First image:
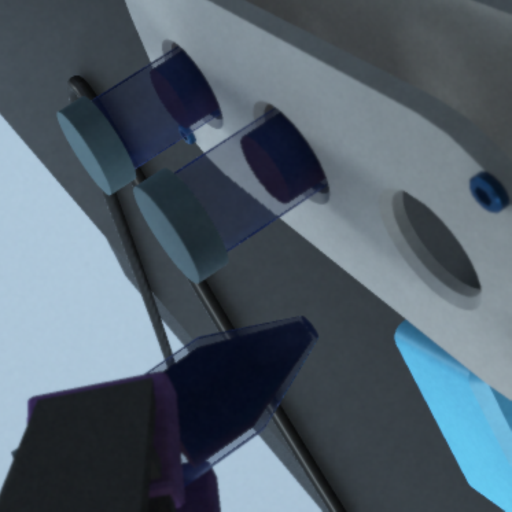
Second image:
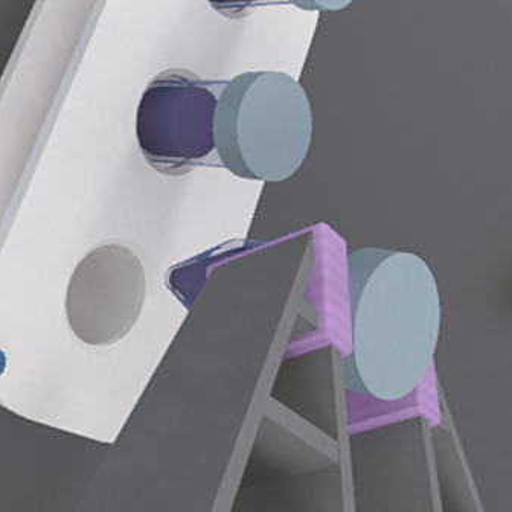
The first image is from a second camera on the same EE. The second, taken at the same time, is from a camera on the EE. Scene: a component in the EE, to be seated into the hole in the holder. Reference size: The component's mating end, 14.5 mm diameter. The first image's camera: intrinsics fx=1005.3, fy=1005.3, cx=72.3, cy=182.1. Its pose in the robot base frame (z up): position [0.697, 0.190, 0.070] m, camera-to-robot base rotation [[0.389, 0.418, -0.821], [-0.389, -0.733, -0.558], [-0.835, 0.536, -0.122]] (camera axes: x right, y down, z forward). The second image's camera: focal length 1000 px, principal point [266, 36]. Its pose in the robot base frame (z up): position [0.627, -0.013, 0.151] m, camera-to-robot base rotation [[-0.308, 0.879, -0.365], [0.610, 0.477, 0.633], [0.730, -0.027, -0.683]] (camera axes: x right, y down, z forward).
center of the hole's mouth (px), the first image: [427, 248]
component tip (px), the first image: [309, 327]
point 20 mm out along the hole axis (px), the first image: [301, 335]
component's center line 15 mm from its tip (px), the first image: [217, 391]
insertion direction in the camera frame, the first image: [0.84, -0.54, 0.12]
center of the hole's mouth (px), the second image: [111, 295]
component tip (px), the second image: [173, 277]
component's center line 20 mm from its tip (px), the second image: [270, 298]
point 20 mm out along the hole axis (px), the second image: [196, 316]
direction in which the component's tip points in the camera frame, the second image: [-0.72, 0.03, 0.69]
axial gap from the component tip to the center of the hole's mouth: 17.1 mm
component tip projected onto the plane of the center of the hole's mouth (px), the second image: [102, 262]
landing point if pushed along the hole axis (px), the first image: [412, 256]
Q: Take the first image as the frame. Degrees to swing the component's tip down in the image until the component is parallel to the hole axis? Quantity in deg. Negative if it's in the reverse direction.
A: +1
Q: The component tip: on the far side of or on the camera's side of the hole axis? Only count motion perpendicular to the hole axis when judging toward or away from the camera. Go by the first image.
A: far side
